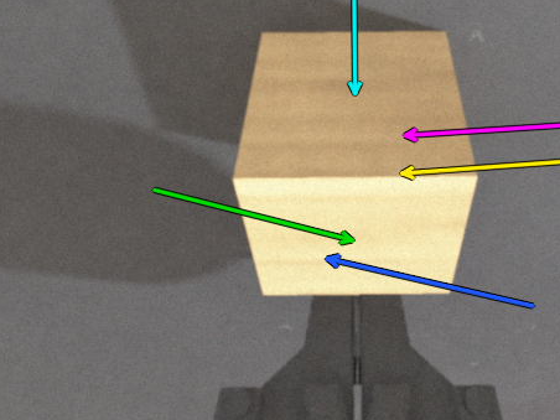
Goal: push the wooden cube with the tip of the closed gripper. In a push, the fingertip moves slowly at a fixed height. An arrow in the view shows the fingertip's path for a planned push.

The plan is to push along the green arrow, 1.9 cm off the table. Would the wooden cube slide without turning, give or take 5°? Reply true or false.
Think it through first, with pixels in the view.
The push goes from [154, 189] to [351, 240].
In the view, it goes mostly right.
The center of mass is at [355, 162]. Projected to the push's height, it's at [355, 189].
The push's line passes below the center of mass.
Pushing right, below the center of mass, turns it counterclockwise.
Answer: false
